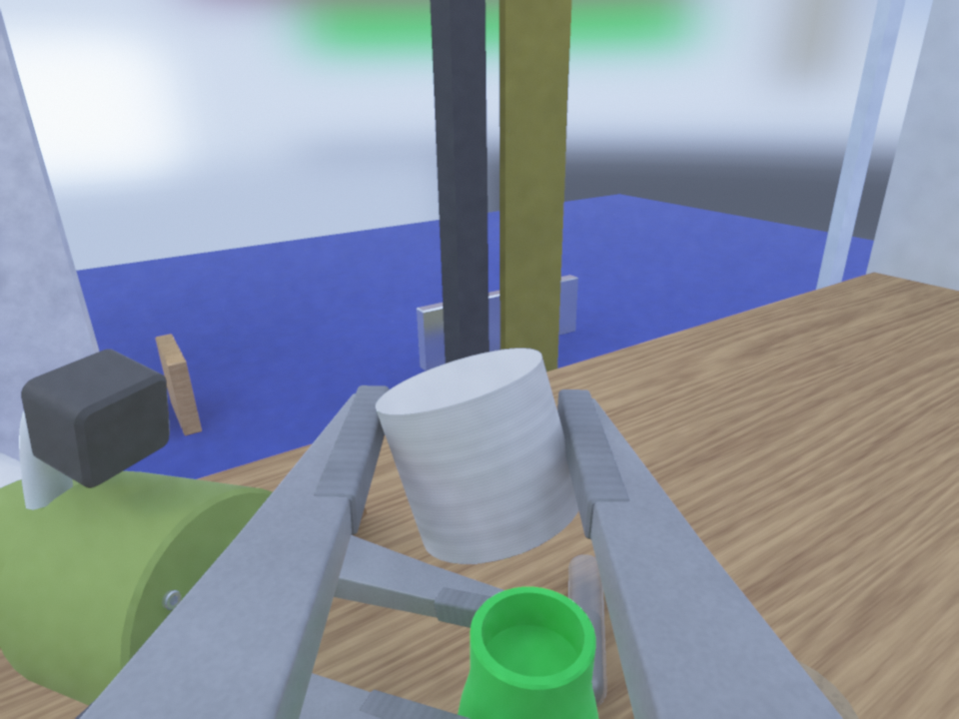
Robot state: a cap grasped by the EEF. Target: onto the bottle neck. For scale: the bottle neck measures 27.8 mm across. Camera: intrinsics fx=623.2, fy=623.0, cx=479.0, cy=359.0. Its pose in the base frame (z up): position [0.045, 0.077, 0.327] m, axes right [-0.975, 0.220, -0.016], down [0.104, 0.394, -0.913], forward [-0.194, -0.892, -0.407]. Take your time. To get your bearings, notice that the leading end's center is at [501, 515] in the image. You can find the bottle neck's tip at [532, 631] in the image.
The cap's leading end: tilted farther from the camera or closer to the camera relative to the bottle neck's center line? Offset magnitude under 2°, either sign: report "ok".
closer
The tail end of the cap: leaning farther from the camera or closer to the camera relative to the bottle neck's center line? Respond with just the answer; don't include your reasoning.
farther
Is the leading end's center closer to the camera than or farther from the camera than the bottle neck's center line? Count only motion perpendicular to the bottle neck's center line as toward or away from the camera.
closer
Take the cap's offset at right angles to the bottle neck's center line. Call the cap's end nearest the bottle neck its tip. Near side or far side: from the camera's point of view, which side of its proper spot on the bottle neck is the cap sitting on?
Near side
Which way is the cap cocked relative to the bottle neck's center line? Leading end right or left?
right
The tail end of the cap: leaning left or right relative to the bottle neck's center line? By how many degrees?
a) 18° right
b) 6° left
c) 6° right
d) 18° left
d
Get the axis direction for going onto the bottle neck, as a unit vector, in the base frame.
[0.02, -0.02, -1.00]
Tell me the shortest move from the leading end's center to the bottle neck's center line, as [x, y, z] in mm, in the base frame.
[-7.8, -0.2, -0.1]
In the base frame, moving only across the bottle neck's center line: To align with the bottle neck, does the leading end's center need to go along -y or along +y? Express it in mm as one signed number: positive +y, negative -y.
0
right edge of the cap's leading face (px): [581, 497]
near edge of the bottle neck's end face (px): [532, 685]
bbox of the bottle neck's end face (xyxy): [472, 586, 593, 685]
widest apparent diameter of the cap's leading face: 165 px
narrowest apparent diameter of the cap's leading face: 76 px
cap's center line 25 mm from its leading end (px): [464, 398]
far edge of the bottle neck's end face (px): [533, 586]
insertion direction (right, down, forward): [0.00, 0.91, 0.42]
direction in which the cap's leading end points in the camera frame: [0.29, 0.93, 0.22]
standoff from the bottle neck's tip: 33 mm
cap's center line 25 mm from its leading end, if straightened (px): [504, 404]
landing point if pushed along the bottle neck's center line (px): [498, 638]
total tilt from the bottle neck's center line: 20°
